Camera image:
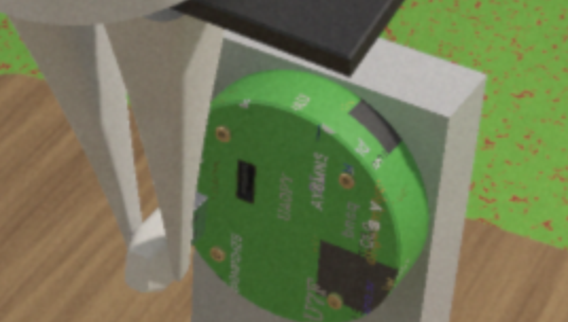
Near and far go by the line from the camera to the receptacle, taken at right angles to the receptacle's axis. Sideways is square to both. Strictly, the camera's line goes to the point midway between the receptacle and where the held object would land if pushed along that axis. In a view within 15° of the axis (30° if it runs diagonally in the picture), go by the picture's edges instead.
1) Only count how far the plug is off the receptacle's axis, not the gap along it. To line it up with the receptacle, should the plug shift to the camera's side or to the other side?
the other side
